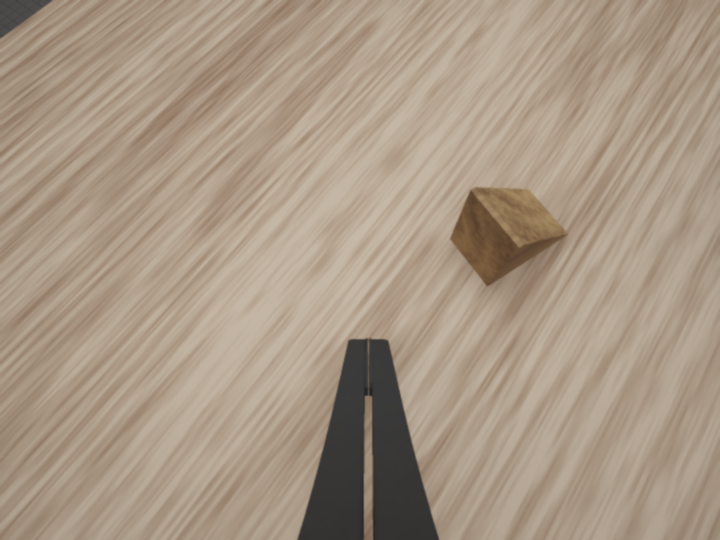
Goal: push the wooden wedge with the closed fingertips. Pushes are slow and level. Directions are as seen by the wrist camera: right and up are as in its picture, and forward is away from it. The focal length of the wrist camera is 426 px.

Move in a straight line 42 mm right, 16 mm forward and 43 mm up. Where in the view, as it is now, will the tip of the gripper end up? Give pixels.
[467, 234]

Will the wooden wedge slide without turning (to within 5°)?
No.

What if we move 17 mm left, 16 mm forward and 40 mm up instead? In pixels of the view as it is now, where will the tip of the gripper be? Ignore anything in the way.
[328, 242]
